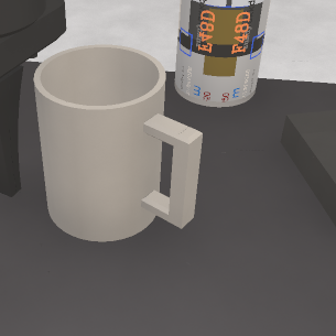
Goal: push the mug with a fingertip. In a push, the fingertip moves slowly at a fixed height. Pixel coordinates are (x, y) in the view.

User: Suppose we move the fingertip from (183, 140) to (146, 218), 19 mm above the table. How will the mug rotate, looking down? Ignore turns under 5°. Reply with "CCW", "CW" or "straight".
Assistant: CW
